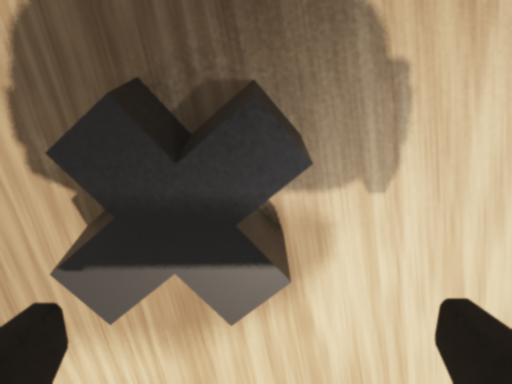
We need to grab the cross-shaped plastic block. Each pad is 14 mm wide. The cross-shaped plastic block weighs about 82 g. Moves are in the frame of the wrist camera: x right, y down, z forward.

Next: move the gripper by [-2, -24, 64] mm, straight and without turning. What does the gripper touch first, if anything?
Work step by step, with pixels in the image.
Path of the gripper's tip: [252, 323] to [248, 209]
Height above the table: 55 mm to -14 mm
After 24 mm, a finger hits the cross-shaped plastic block at [93, 258].
Answer: The cross-shaped plastic block

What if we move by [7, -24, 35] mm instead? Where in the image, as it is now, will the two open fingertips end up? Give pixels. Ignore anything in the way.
[134, 213] and [414, 211]

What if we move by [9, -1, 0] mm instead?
[103, 321] and [474, 317]

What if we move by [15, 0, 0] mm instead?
[129, 323] and [500, 319]

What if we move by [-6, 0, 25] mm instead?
[81, 300] and [383, 297]

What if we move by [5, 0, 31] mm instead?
[125, 294] and [411, 291]

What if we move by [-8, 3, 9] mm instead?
[47, 328] and [389, 324]
